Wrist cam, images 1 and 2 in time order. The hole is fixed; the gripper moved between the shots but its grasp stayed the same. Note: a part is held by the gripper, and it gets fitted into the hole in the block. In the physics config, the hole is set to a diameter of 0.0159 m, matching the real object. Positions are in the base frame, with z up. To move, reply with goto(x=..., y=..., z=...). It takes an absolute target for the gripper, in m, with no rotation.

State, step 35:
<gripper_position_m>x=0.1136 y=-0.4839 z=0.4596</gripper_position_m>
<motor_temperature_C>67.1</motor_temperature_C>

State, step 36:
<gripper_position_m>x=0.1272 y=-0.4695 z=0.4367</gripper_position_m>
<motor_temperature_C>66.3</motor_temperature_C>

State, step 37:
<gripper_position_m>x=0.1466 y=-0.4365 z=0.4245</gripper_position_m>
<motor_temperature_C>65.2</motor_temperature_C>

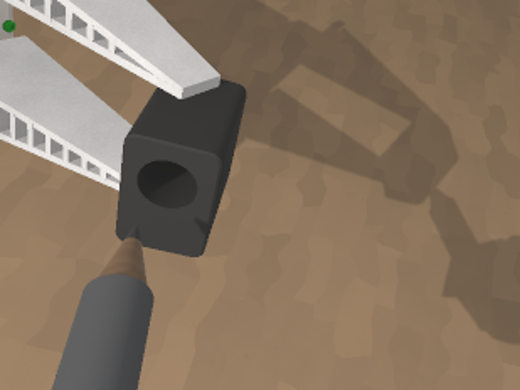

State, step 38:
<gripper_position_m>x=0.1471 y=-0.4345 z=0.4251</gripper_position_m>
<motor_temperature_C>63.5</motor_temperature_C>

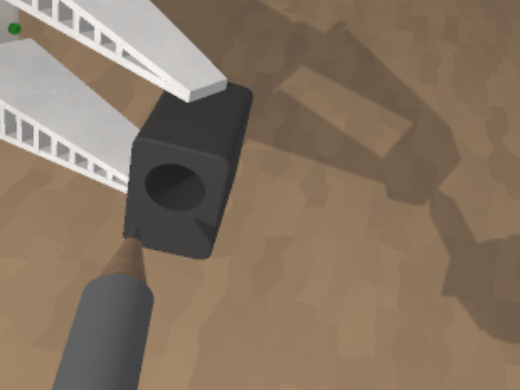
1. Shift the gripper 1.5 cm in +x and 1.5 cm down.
goto(x=0.1621, y=-0.4345, z=0.4101)
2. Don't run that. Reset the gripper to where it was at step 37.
goto(x=0.1466, y=-0.4365, z=0.4245)
